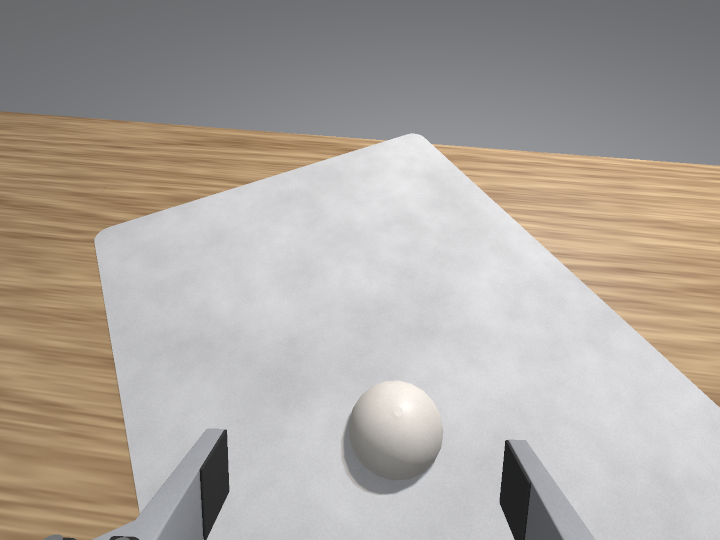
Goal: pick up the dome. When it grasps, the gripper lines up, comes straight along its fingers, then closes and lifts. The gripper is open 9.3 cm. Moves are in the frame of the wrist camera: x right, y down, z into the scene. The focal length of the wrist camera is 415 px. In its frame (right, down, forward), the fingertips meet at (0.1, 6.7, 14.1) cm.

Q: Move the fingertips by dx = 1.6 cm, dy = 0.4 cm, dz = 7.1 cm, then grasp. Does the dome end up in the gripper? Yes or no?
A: Yes

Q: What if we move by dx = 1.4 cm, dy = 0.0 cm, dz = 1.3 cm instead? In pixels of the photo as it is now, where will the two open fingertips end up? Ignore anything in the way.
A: (276, 444) and (527, 454)

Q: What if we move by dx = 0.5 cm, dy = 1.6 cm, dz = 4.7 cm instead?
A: (271, 449) and (476, 457)
